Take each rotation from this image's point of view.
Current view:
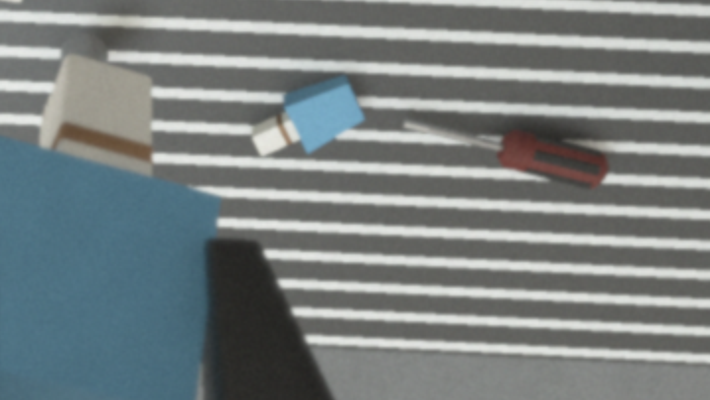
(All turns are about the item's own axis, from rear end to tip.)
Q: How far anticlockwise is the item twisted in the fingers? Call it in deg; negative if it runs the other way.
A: -17.5
